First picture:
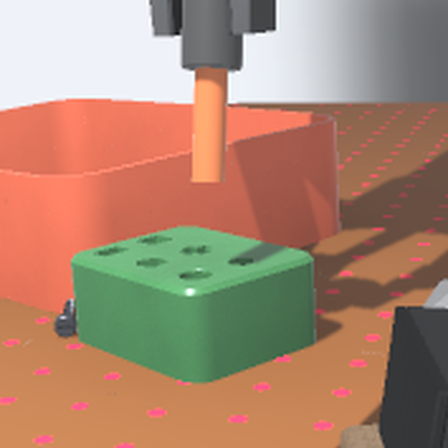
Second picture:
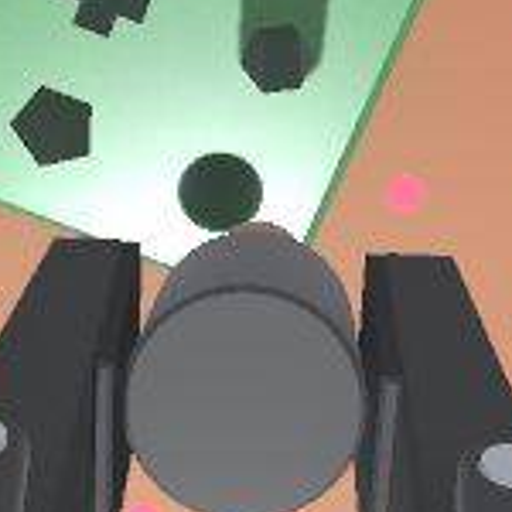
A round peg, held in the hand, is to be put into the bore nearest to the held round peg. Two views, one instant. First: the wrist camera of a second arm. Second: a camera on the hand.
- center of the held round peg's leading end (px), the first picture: (208, 182)
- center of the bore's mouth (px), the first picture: (195, 274)
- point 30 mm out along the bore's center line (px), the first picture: (188, 175)
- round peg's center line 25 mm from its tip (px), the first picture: (210, 96)
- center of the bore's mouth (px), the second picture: (220, 192)
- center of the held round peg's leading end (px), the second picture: (260, 265)
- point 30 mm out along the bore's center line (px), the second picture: (210, 286)
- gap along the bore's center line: 28 mm
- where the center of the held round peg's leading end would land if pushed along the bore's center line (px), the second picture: (263, 179)
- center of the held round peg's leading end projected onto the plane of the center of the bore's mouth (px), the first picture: (214, 274)

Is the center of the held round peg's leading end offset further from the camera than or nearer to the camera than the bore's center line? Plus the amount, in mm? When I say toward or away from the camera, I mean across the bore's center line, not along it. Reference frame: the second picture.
2 mm nearer

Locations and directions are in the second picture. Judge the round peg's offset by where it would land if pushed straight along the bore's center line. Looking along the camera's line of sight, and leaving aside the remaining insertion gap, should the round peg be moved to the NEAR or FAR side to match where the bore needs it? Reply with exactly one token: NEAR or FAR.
FAR

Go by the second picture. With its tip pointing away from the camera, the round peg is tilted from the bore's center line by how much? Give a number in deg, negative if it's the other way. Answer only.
12.2

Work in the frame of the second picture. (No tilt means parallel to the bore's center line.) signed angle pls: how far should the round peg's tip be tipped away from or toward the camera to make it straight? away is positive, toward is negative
-12.2°

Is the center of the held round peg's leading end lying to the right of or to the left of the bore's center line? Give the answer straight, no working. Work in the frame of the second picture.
right

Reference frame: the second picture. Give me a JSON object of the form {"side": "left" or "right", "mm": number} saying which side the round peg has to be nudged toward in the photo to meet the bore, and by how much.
{"side": "left", "mm": 5}

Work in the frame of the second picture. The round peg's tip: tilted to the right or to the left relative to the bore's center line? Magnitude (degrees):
1.3 deg right

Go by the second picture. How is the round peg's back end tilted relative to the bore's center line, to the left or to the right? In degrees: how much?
1.3 deg left

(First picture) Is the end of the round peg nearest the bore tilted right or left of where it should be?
left

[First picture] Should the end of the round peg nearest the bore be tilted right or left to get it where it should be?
right
